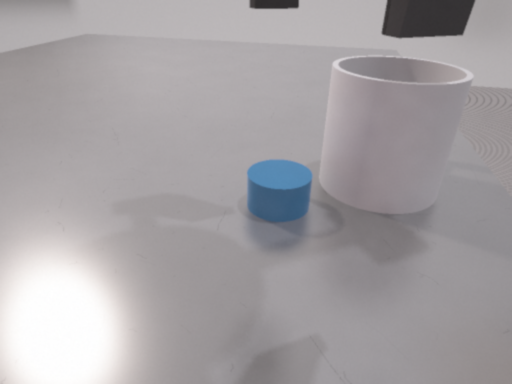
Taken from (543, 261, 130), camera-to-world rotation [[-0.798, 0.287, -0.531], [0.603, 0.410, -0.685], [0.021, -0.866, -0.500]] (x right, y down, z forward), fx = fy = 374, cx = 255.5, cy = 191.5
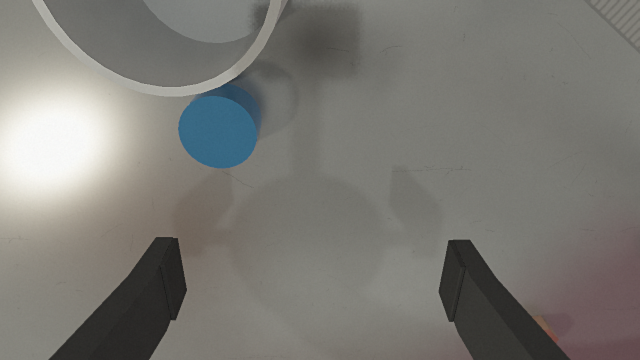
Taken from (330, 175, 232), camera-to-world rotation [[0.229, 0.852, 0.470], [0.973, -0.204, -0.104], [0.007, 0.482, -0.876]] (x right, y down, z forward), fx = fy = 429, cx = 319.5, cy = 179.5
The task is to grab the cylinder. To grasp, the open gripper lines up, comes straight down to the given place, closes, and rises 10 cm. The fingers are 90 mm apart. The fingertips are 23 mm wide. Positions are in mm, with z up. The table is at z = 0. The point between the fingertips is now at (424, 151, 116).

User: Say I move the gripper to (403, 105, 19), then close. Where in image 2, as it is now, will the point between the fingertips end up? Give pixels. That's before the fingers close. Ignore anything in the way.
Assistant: (220, 131)

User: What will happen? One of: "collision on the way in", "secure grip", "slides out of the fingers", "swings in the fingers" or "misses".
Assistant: secure grip
